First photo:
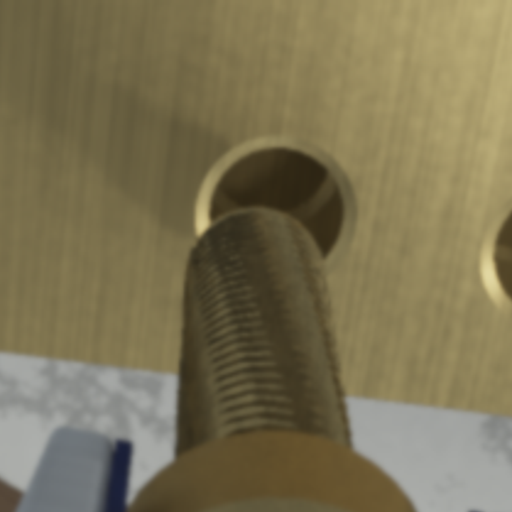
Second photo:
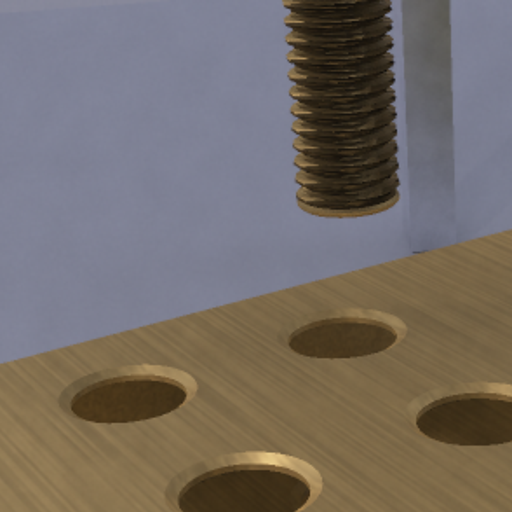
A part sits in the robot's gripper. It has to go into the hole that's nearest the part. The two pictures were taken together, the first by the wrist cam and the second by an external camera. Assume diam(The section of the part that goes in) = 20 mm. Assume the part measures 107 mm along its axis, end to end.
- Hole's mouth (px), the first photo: (276, 217)
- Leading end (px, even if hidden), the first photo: (254, 272)
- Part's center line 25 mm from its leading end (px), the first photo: (257, 334)
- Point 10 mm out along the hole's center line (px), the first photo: (278, 236)
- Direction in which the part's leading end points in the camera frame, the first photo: [0.00, -0.49, 0.87]
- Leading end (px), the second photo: (348, 202)
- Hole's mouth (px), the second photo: (342, 332)
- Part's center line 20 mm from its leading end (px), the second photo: (342, 96)
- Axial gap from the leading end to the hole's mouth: 25.0 mm
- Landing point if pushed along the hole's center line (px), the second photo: (355, 326)
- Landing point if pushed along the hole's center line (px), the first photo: (252, 220)
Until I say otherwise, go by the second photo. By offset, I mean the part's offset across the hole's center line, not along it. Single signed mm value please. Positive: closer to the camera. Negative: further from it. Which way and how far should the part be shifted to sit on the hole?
2.8
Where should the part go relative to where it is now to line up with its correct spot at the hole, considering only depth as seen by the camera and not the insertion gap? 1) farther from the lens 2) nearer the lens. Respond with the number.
2
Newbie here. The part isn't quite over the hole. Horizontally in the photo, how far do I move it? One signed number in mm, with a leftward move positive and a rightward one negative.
+2.7 mm
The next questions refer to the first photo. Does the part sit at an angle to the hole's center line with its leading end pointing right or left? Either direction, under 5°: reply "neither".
neither
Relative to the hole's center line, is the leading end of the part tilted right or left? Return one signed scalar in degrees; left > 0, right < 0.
0
